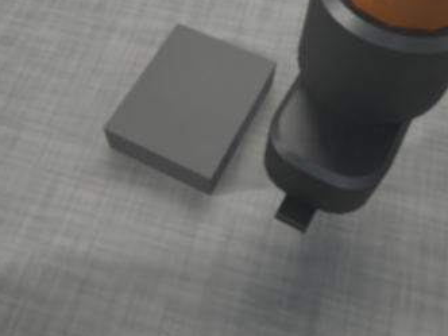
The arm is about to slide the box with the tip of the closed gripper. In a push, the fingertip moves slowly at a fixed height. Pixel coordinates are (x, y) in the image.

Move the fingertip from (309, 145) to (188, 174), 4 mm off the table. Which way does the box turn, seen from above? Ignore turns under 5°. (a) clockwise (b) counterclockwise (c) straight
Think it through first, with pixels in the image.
In the image, it goes mostly left.
The center of mass is at (193, 104). Projected to the push's height, it's at (193, 111).
The push's line passes below the center of mass.
Pushing left, below the center of mass, turns it clockwise.
Answer: a
